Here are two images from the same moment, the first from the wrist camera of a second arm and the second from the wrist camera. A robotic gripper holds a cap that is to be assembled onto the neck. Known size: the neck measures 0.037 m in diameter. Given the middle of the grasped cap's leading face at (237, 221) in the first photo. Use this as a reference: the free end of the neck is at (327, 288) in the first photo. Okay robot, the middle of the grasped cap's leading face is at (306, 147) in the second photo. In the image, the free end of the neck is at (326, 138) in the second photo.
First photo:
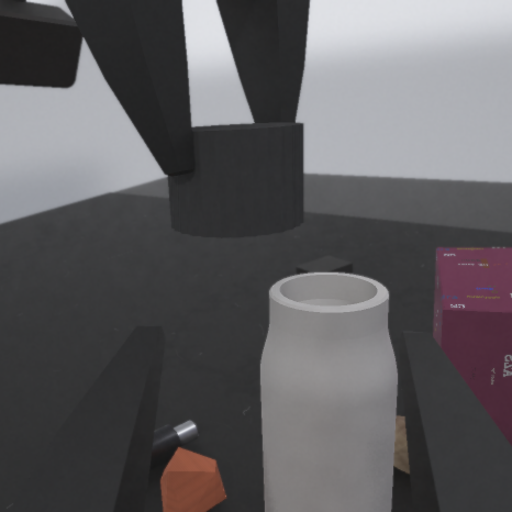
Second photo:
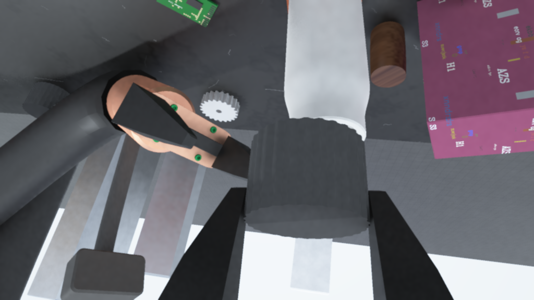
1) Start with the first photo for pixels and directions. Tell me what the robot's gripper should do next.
Move the cap 28.5 mm right and 8.8 mm toward the camera. Then guide it straight on.
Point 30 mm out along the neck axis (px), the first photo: (328, 194)
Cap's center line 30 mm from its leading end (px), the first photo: (233, 127)
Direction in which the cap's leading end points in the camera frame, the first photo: [0.05, 0.96, 0.29]
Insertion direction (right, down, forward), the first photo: [0.05, 0.96, 0.28]
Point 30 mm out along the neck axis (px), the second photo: (328, 196)
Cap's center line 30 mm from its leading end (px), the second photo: (305, 223)
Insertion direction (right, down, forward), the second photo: [0.07, -0.88, 0.47]
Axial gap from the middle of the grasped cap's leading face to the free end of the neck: 20.7 mm
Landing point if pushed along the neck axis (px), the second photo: (307, 104)
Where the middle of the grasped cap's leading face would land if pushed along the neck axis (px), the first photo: (239, 281)

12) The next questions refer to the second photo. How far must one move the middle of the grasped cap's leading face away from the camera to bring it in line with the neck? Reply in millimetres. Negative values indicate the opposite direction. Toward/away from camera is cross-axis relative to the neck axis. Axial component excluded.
28.6

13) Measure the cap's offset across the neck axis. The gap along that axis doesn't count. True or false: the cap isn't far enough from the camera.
True
